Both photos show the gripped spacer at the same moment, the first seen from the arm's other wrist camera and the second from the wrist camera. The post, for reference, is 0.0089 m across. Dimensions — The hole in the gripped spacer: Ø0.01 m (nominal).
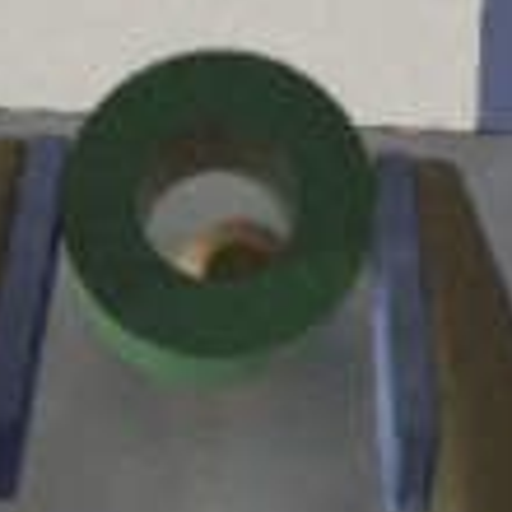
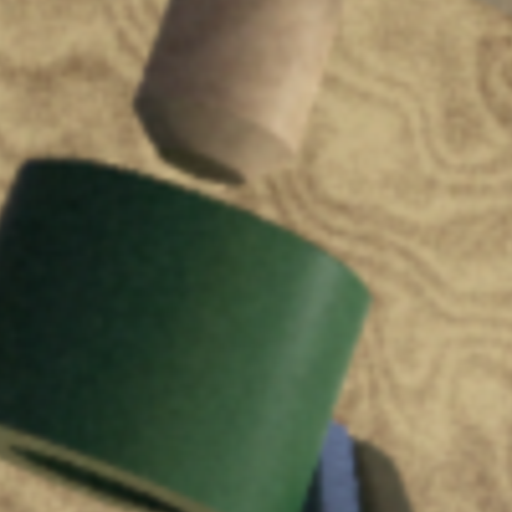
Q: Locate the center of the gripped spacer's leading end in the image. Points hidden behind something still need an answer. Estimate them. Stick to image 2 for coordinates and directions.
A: [194, 231]
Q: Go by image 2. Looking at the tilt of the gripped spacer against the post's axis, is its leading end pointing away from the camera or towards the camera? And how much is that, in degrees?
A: towards, 2.2°
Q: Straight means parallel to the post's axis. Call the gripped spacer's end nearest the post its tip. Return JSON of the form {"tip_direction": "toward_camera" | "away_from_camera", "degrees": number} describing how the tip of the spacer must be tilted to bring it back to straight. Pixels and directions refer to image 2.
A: {"tip_direction": "away_from_camera", "degrees": 2.2}
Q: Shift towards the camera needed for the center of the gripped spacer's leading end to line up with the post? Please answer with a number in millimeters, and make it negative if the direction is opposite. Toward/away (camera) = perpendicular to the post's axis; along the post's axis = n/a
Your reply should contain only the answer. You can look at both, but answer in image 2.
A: 2.3
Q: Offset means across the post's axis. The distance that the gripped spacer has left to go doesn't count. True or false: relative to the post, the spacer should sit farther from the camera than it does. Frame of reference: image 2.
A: False
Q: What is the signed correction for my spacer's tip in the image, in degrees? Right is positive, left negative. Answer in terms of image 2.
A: -2.0°
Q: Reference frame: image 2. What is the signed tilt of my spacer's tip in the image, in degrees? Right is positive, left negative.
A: 2.0°
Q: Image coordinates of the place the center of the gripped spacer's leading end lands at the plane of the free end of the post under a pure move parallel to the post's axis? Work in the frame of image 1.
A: [217, 250]
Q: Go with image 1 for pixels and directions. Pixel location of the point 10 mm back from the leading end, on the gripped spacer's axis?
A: [218, 212]
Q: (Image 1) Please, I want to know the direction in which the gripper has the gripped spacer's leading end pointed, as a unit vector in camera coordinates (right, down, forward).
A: [-0.09, 0.33, 0.94]
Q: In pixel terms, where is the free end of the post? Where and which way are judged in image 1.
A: [237, 277]
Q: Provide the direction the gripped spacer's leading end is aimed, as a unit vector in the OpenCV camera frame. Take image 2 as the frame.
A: [0.35, -0.89, 0.30]
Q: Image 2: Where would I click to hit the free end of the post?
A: [200, 166]
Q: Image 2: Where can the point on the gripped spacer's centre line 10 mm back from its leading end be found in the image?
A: [126, 413]
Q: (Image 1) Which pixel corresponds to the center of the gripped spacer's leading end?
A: [216, 243]
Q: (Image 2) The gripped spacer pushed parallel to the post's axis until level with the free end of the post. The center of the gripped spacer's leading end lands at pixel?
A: [210, 182]
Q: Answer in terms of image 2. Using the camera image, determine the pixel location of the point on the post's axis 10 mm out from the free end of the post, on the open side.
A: [139, 349]
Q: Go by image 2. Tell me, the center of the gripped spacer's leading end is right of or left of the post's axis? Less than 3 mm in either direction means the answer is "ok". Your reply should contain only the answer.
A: ok
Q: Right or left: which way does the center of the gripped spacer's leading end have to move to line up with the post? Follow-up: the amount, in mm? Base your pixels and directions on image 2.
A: left, 0.8 mm
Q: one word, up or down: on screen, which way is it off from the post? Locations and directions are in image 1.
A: up
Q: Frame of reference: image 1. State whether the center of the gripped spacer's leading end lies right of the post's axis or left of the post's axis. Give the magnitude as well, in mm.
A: left, 1.4 mm
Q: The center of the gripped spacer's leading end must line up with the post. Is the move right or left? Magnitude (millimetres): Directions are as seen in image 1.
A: right, 1.4 mm
